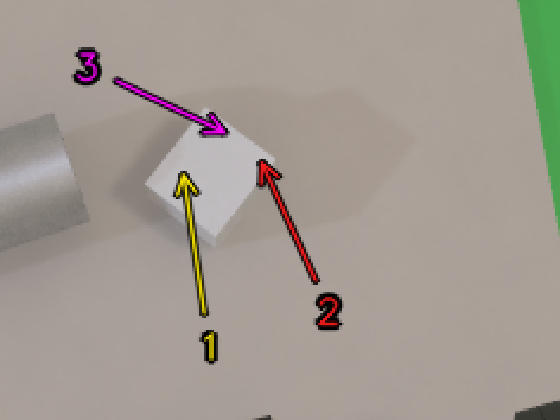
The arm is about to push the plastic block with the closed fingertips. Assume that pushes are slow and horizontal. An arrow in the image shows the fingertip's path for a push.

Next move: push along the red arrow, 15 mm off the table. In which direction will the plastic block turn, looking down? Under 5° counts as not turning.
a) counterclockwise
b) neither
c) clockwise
a
